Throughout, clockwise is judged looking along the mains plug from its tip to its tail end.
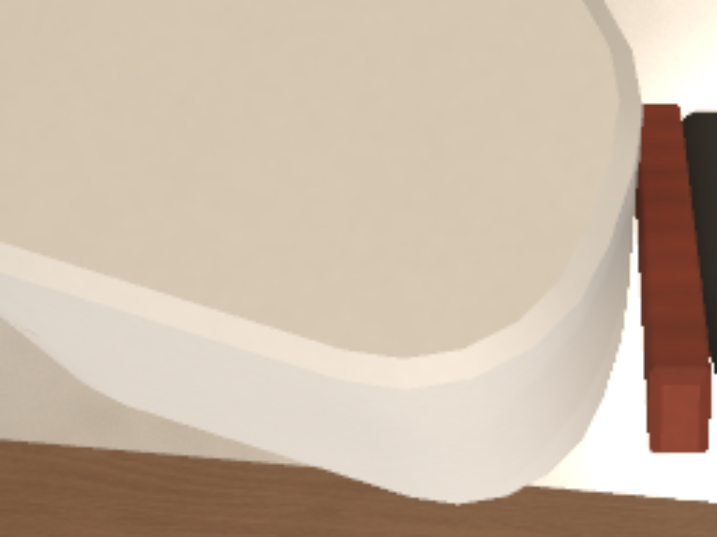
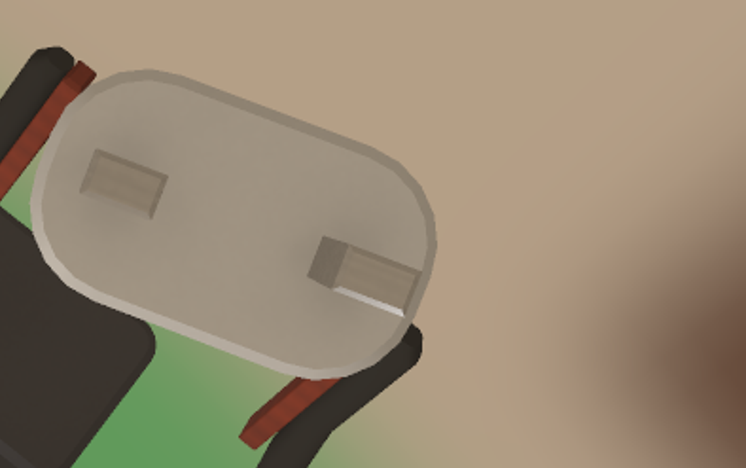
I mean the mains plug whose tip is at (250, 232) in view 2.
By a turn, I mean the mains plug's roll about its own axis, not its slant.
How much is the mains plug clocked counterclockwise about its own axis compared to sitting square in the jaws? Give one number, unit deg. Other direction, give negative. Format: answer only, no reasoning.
+17.6
